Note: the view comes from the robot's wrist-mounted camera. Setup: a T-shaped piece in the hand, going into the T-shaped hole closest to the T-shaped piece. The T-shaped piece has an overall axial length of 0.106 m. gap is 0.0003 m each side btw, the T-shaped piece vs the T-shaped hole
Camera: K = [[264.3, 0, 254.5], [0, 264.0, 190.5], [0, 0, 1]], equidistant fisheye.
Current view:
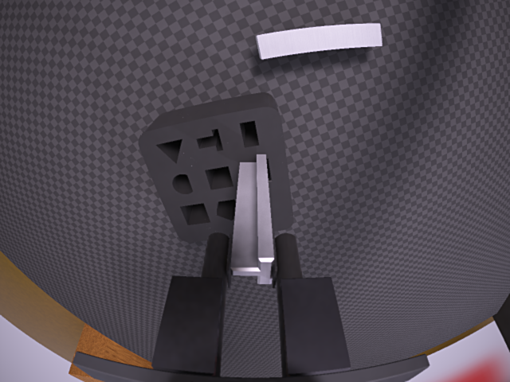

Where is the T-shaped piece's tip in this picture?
(252, 164)

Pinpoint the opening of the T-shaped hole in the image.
(257, 172)

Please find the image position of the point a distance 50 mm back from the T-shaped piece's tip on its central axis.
(252, 202)

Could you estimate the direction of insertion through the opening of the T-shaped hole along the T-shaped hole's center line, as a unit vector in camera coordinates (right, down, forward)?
[-0.02, -0.56, 0.83]

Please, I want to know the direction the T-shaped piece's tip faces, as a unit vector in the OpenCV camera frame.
[0.00, -0.57, 0.82]

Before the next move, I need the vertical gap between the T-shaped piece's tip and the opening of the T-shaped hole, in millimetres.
4.2 mm

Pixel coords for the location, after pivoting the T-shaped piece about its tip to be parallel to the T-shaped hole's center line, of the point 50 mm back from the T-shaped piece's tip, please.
(253, 202)

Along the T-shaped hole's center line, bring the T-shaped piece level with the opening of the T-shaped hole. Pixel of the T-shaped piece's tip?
(252, 162)

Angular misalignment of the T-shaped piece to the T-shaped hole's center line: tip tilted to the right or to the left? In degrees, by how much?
right, 1 degree

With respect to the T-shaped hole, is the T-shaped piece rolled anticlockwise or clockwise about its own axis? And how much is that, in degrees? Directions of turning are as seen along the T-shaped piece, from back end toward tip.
clockwise, 11 degrees

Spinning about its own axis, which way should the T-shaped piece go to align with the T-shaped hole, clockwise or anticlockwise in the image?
It should go anticlockwise.

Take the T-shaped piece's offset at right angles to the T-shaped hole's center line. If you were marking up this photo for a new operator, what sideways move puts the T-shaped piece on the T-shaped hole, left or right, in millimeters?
Right, 3.2 mm

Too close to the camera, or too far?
Too close.

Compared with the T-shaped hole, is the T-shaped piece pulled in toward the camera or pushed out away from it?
Pulled in
